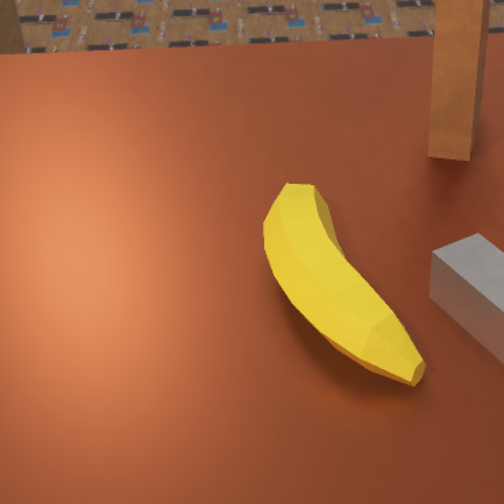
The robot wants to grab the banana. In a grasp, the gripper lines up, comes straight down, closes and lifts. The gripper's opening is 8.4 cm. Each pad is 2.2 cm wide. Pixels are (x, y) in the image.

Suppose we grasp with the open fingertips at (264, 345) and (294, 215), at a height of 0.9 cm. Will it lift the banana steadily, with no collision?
No
